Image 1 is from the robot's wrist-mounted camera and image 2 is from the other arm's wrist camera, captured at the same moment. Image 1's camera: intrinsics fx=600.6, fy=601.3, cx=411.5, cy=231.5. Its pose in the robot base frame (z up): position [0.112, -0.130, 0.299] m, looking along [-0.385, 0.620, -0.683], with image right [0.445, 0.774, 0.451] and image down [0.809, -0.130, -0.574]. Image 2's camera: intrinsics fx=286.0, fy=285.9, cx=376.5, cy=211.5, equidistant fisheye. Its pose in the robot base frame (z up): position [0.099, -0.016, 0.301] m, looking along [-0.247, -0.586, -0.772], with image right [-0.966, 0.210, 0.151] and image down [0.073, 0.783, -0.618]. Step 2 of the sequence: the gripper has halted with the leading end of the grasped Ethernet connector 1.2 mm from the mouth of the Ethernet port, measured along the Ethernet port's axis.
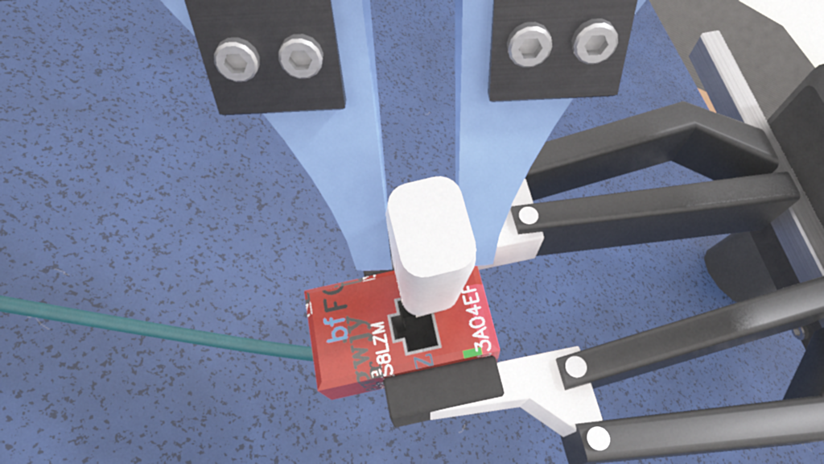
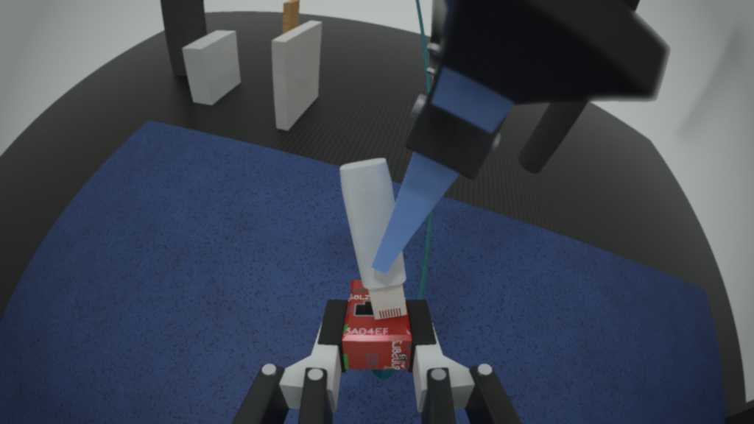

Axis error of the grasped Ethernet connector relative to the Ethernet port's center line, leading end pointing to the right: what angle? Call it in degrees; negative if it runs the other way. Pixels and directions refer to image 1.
-3

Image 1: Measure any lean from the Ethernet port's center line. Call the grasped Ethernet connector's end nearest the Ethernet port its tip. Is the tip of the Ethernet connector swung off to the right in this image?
No.

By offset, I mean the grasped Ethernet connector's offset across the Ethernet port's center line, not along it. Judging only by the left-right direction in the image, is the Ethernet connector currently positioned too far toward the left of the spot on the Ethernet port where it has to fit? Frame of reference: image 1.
No

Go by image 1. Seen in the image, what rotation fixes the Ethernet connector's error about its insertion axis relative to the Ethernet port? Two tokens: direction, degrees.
clockwise 2

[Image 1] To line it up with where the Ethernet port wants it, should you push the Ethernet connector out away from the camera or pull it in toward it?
Pull in

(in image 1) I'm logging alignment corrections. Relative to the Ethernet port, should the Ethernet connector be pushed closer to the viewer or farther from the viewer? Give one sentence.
It should be pushed closer to the viewer.

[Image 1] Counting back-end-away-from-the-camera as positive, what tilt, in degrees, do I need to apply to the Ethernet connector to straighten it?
10 degrees
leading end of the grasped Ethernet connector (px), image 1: (423, 288)
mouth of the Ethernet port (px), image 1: (417, 322)
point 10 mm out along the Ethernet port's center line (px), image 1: (413, 310)
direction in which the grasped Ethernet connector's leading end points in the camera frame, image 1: [0.00, 0.25, 0.97]
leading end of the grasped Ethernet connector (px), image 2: (390, 312)
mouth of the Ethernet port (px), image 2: (371, 309)
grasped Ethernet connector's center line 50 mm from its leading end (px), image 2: (365, 180)
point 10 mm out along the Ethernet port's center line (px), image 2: (371, 287)
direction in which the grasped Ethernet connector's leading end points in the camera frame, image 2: [0.16, 0.93, 0.33]
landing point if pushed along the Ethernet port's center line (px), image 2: (390, 314)
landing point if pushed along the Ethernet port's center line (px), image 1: (424, 290)

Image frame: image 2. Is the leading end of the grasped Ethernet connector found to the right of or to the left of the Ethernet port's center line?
right

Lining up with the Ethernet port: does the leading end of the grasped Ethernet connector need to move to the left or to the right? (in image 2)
left

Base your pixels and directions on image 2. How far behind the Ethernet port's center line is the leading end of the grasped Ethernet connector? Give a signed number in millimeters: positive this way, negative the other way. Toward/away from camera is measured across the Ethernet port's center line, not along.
-3

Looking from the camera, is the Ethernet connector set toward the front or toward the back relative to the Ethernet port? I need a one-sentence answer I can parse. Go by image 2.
It is set toward the front.
